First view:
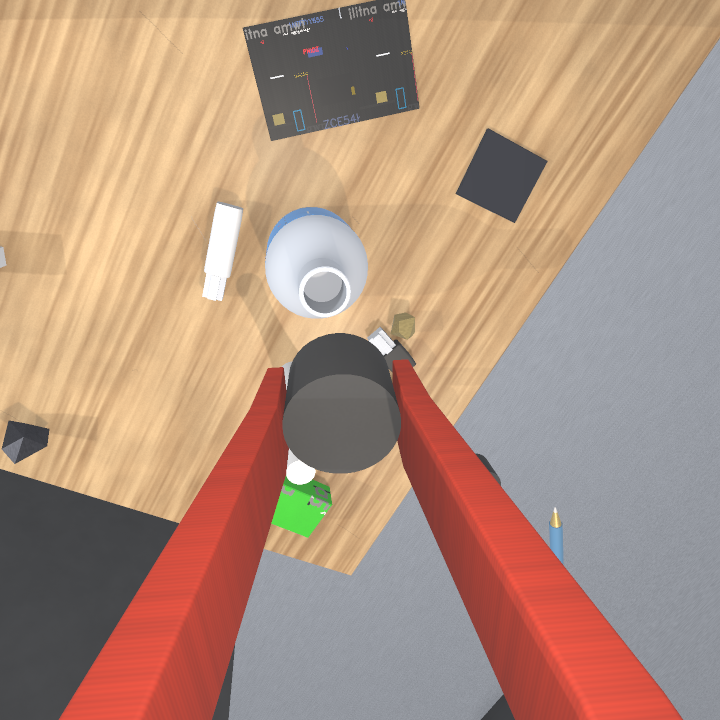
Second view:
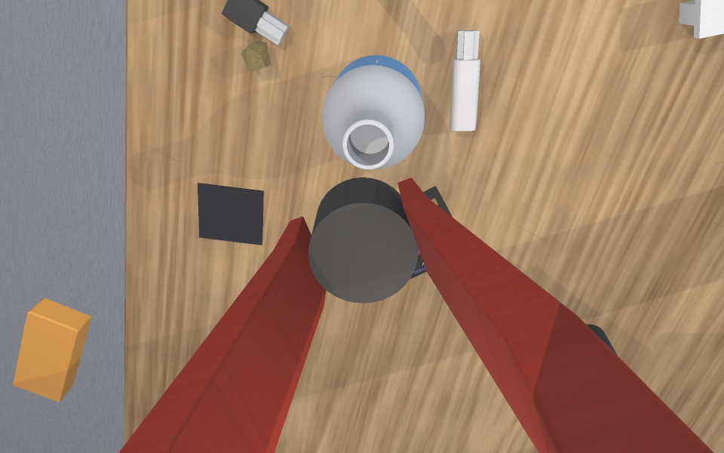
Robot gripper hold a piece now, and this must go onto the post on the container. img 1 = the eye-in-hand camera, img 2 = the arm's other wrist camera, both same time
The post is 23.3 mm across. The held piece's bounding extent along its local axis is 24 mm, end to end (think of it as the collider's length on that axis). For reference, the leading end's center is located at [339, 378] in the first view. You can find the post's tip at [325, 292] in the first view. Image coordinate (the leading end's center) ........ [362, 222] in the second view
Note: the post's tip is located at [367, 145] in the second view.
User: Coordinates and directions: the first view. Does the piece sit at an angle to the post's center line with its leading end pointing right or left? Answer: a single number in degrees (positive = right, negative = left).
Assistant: 6

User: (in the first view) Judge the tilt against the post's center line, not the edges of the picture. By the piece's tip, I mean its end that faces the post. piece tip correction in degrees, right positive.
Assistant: -6
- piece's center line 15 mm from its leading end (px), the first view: [341, 407]
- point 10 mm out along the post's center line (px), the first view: [327, 299]
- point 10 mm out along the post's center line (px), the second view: [366, 152]
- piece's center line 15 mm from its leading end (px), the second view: [363, 241]
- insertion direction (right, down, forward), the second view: [0.07, -0.43, 0.90]
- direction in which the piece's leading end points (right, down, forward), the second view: [0.00, -0.36, 0.93]
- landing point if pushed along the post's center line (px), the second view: [375, 141]
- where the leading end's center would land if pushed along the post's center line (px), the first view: [316, 295]

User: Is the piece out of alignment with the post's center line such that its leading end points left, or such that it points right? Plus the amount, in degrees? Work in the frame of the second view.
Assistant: 3 deg left

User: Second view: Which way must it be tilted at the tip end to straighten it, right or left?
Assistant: right
